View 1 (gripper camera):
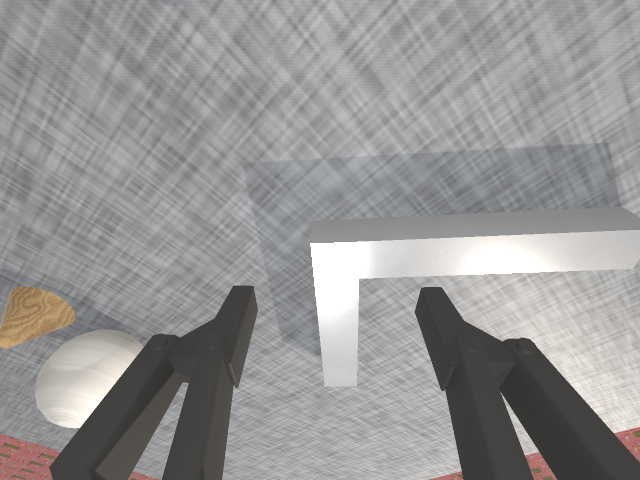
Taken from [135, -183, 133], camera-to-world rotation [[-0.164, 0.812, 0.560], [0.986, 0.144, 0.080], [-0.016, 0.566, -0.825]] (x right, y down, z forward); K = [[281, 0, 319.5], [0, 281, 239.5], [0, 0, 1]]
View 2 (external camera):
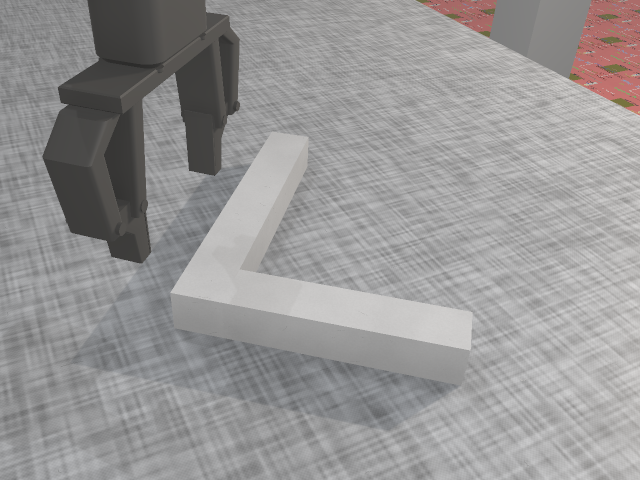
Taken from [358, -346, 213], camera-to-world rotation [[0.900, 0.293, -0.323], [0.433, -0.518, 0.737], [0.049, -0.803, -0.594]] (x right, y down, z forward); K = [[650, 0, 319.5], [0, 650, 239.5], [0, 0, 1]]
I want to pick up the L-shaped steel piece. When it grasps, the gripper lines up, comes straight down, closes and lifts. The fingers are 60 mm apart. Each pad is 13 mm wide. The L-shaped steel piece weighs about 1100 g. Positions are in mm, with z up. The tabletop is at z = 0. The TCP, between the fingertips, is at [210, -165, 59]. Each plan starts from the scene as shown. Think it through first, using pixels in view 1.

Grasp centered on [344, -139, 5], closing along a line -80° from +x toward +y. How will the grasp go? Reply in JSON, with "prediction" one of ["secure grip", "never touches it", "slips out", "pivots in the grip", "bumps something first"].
Open fingertips: [295, 369] and [370, 370]
Their height above the table: 5 mm
Way in: clear.
The fingers overlap it by 16 mm from their tips.
They meet a corner or a slope.
That's too steep for friction to hold.
Answer: {"prediction": "slips out"}

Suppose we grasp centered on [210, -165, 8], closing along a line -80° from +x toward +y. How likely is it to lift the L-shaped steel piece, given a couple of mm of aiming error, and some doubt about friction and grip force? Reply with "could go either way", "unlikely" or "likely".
Open fingertips: [275, 226] and [391, 227]
Their height above the table: 8 mm
Way in: a finger hits the L-shaped steel piece at [394, 252].
Answer: unlikely
